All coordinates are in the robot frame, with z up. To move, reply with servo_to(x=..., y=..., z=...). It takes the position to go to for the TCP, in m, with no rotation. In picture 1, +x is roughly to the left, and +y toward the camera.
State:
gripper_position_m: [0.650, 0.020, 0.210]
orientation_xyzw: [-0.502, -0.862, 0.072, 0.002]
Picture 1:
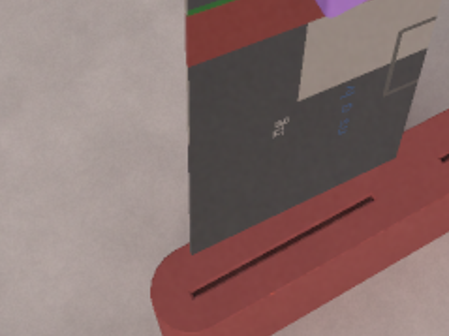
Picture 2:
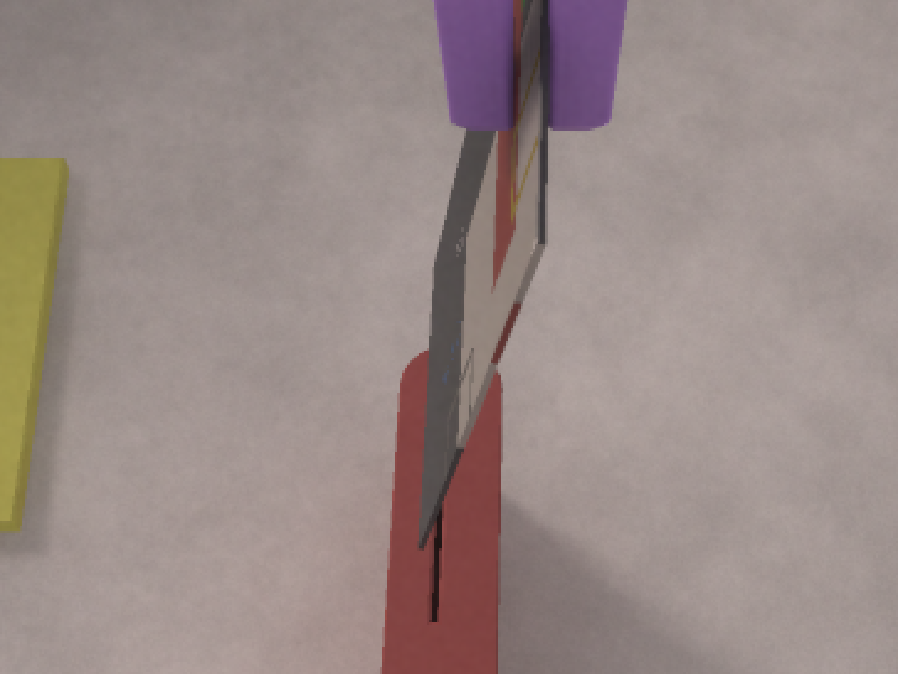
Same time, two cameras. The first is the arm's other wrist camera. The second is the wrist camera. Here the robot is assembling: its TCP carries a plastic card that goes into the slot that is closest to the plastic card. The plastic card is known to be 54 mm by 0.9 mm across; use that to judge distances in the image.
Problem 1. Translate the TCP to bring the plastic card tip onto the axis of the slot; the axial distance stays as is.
servo_to(x=0.651, y=0.019, z=0.210)

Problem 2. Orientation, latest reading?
[-0.502, -0.862, 0.072, 0.002]
